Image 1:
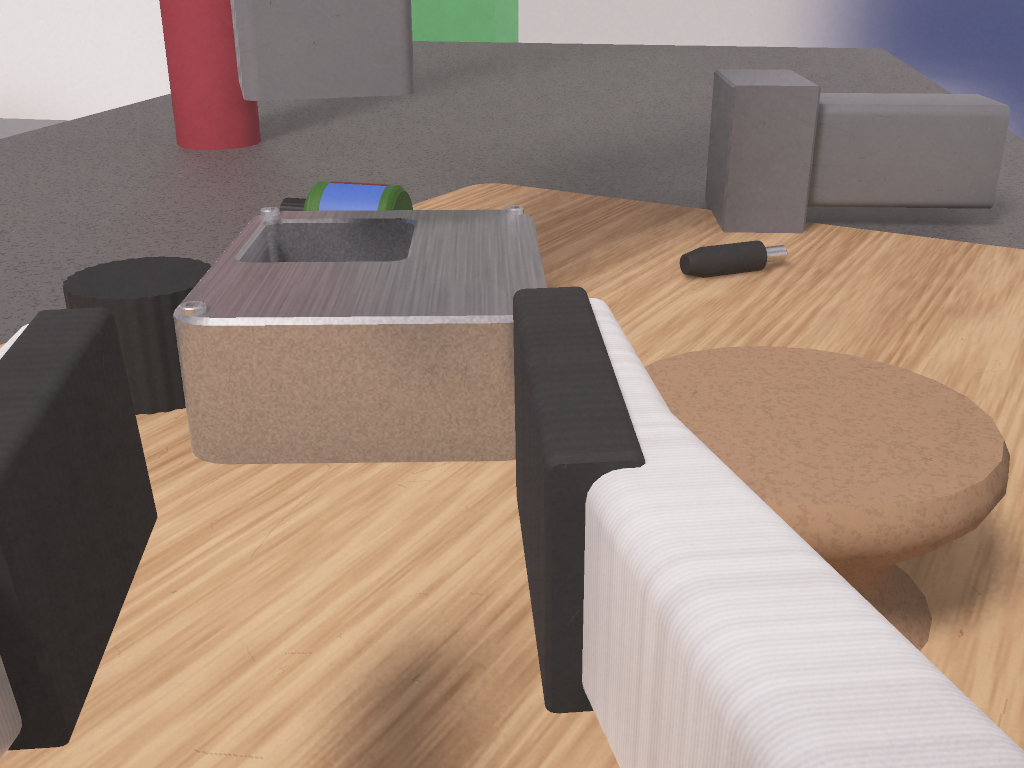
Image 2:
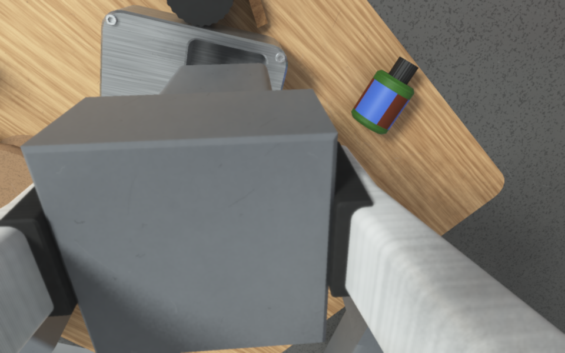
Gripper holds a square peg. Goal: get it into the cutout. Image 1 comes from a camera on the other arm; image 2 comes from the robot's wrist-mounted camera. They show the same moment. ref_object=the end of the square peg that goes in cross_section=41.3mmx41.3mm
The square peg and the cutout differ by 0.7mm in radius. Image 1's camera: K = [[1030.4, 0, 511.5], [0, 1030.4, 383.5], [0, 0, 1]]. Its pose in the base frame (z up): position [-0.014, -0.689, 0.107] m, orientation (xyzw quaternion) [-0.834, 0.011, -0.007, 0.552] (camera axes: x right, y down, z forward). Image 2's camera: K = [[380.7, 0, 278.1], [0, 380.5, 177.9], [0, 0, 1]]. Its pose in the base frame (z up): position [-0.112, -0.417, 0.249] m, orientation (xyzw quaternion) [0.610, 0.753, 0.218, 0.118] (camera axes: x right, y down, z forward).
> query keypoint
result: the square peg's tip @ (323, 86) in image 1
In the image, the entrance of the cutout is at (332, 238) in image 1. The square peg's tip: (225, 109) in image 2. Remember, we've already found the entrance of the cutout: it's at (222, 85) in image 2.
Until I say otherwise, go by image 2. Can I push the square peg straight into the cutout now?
Not yet. Twist the square peg 14° clockwise, as seen from its rear end. Move the square peg 3 mm to the left and 1 mm toward the top of the picture. Then push it straight in.

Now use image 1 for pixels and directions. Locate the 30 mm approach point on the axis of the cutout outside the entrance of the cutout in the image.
(324, 125)

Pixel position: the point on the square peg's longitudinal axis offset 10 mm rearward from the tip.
(320, 45)

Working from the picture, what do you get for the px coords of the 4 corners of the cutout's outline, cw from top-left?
(267, 219), (415, 218), (405, 260), (235, 261)

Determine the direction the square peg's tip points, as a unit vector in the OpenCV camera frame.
[0.00, 0.91, 0.41]

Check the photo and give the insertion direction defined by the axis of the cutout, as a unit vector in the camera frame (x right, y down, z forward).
[0.00, 0.92, 0.39]

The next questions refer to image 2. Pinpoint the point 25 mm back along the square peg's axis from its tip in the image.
(222, 127)

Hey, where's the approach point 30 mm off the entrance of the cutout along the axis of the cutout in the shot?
(220, 101)

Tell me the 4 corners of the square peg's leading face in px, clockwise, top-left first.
(174, 65), (267, 62), (270, 147), (186, 151)

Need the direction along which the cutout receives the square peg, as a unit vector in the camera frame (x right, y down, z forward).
[-0.09, -0.47, 0.88]

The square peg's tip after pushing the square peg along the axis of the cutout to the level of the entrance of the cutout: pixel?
(227, 87)

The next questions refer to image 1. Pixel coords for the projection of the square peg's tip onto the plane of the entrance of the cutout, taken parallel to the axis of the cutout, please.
(333, 235)
